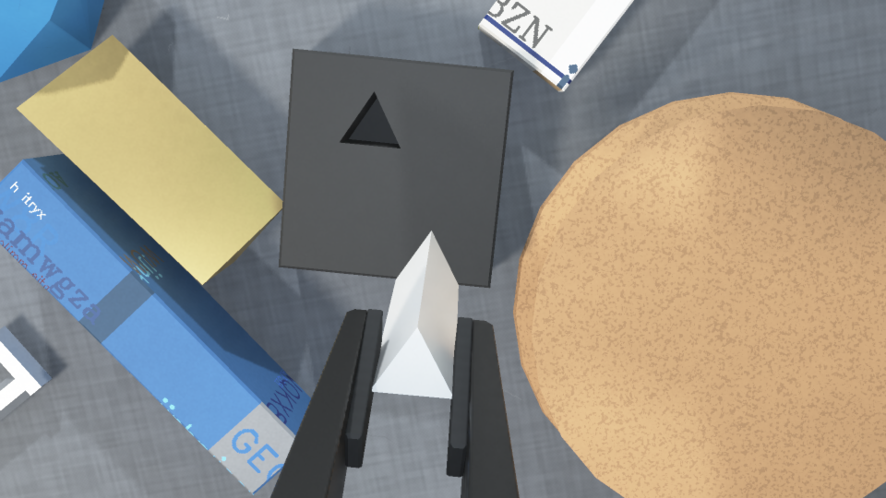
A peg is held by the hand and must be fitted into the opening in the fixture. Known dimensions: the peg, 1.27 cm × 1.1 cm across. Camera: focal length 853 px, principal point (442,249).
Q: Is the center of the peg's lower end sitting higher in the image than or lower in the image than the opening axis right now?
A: lower
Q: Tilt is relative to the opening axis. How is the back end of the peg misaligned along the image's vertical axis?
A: Tilted down
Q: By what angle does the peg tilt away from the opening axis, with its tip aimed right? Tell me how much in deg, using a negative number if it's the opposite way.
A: 1
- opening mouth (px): (371,127)
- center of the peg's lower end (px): (428,265)
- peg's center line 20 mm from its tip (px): (423,302)
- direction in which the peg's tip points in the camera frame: [0.03, -0.31, 0.95]
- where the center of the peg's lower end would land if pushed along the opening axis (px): (433,241)
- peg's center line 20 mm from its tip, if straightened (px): (424,286)
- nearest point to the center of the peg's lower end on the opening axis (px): (355,132)
